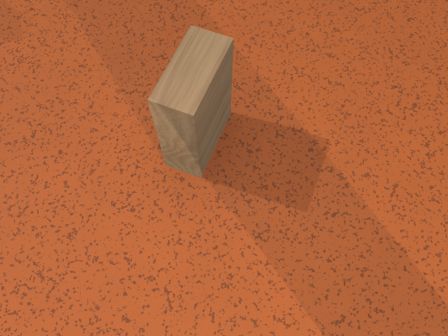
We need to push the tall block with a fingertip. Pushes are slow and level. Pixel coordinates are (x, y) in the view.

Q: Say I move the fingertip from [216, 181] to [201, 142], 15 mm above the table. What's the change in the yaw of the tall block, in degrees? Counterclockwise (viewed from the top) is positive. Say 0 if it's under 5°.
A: -24
